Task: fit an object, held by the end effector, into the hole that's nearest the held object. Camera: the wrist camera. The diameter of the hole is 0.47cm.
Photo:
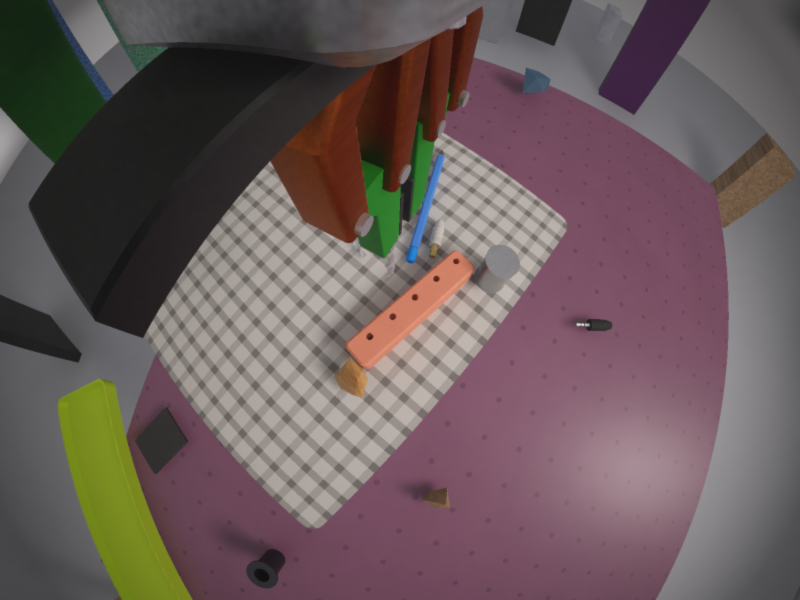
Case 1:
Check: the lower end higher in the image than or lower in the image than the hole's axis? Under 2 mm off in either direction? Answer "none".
none
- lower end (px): (389, 273)
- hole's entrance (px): (392, 316)
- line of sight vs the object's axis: 22 degrees
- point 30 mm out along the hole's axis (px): (392, 303)
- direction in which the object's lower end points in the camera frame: [-0.03, 0.28, 0.96]
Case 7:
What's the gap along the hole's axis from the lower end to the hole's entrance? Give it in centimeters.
Can't tell exactly when looking along the axis: about 5.50 to 7.90 cm. A look from the side would help.
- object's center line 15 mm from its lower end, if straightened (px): (389, 260)
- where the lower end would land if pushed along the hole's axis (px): (390, 315)
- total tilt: 0 degrees
